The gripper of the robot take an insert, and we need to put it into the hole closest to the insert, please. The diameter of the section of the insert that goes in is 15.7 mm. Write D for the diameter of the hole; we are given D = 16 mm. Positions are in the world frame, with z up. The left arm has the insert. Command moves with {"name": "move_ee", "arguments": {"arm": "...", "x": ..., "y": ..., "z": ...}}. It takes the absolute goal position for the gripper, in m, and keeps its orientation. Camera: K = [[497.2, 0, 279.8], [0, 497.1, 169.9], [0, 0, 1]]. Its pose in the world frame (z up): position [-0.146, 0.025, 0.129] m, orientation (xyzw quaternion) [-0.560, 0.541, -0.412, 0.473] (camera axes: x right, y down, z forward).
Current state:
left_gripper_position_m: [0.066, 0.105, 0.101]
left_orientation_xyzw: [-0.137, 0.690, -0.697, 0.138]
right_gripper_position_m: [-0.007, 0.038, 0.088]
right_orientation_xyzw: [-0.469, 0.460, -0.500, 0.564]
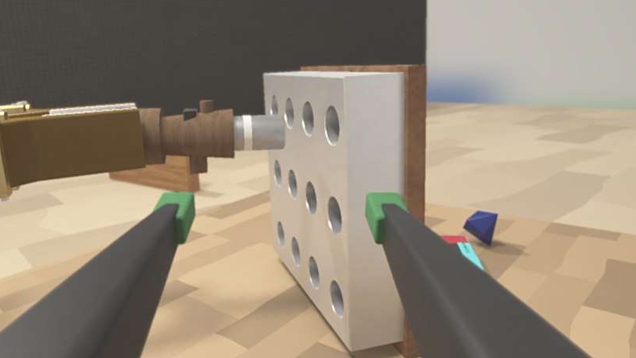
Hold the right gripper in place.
{"name": "move_ee", "arguments": {"arm": "right", "x": -0.007, "y": 0.038, "z": 0.088}}
